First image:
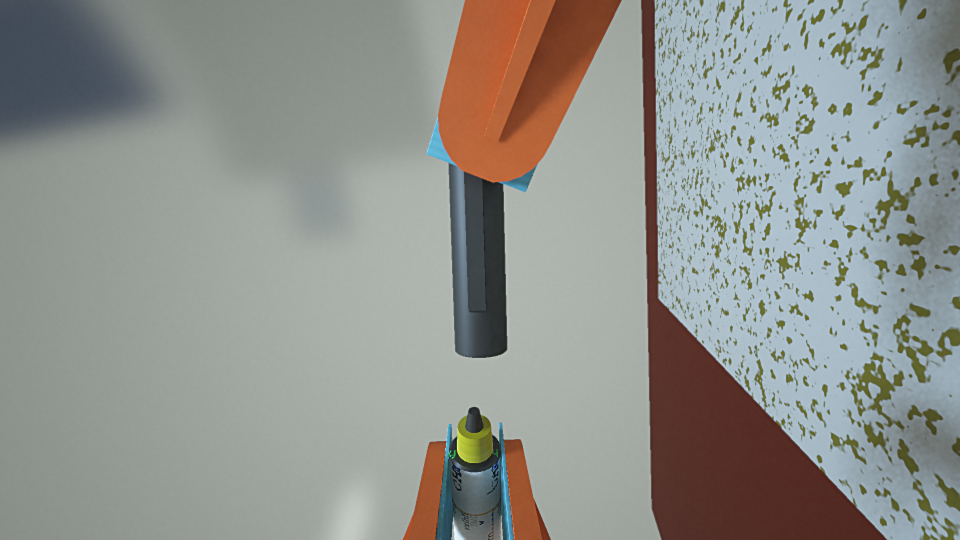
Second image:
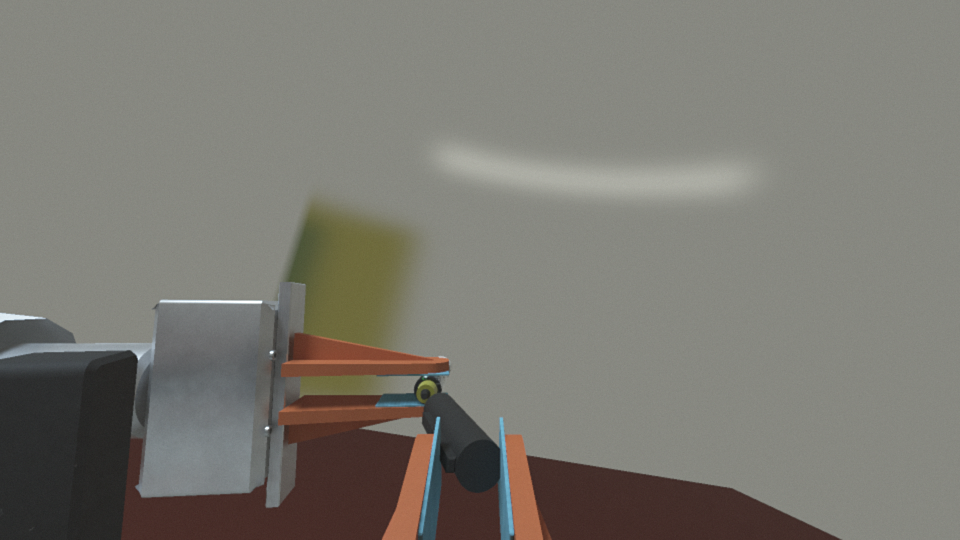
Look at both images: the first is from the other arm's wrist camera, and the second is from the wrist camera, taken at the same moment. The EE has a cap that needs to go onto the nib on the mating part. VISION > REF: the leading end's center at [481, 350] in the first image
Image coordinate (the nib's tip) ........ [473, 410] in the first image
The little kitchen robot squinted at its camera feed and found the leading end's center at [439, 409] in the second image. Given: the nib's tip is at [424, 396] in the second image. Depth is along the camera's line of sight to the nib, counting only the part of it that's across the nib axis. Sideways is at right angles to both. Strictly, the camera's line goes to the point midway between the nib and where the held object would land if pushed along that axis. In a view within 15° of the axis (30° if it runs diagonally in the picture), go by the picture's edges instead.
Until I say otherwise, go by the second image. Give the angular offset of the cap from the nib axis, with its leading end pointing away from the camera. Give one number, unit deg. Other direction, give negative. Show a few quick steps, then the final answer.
Leading end at [439, 409]
50 mm back along its center line: [473, 455]
If it were straight, that would be at [421, 459]
The difference has a component of 23.5 px toward the camera
At about 3.68 px/mm, that's 23.5 / 3.68 = 6.4 mm
Its rear end leans asin(6.4 / 50) = 7° that way, so its leading end points away from the camera
Answer: 7
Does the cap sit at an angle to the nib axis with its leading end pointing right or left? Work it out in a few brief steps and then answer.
Leading end at [439, 409]
50 mm back along its center line: [473, 455]
If it were straight, that would be at [421, 459]
The difference has a component of 46.2 px right
At about 3.55 px/mm, that's 46.2 / 3.55 = 13.0 mm
Its rear end leans asin(13.0 / 50) = 15° that way, so its leading end points left
Answer: left
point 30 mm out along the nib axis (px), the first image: [470, 301]
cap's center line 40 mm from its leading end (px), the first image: [476, 192]
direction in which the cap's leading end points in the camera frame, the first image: [0.03, 1.00, 0.08]
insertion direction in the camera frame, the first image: [0.02, 0.93, 0.36]
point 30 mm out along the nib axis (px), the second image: [412, 416]
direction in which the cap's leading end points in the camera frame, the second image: [-0.30, 0.10, 0.95]
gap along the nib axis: 12.1 mm
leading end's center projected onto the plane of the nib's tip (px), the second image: [442, 401]
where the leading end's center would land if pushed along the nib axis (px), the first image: [482, 388]
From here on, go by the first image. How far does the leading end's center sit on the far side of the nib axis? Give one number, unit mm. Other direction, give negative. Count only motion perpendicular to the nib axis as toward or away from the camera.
8.2
